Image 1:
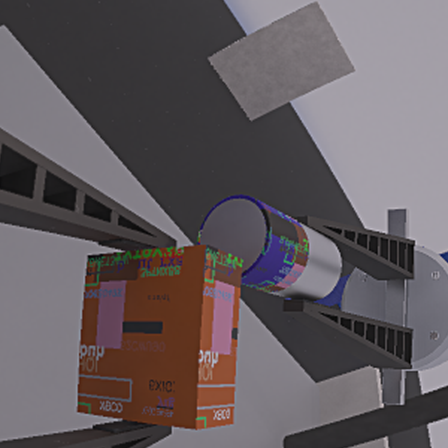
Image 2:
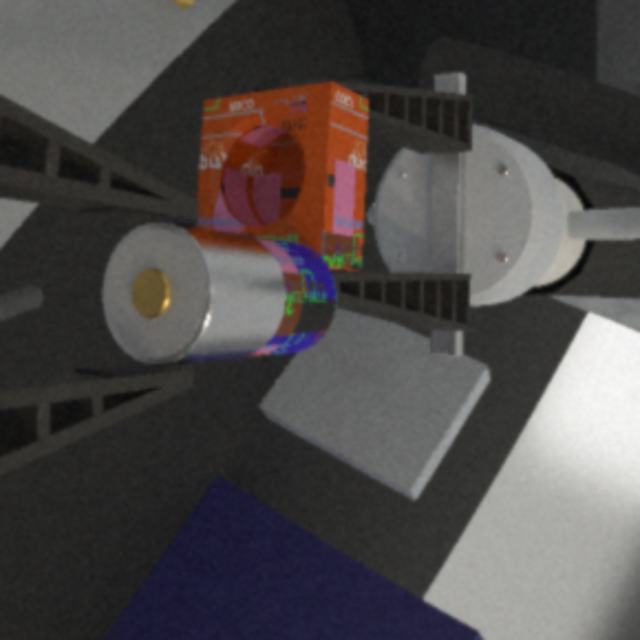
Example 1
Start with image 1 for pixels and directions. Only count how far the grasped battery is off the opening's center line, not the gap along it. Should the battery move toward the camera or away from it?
away
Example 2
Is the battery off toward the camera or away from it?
toward
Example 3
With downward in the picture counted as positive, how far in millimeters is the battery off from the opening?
-33.8 mm
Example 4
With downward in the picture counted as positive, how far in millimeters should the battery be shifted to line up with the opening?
+33.8 mm
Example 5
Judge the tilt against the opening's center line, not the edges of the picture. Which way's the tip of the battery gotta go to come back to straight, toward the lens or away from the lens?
Toward
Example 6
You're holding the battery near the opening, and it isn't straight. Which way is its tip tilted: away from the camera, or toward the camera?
away
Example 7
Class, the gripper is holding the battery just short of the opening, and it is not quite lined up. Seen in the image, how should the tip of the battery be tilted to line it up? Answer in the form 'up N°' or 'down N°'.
up 2°
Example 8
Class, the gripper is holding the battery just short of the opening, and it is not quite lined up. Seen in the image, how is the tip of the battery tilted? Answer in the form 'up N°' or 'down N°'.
down 2°
